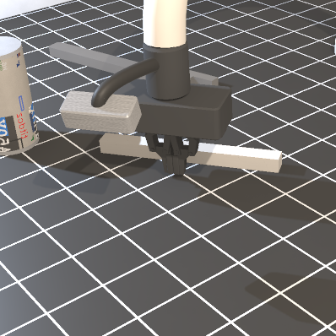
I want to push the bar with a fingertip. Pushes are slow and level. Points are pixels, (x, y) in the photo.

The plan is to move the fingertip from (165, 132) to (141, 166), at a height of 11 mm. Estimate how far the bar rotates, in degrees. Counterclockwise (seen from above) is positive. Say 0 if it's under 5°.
32
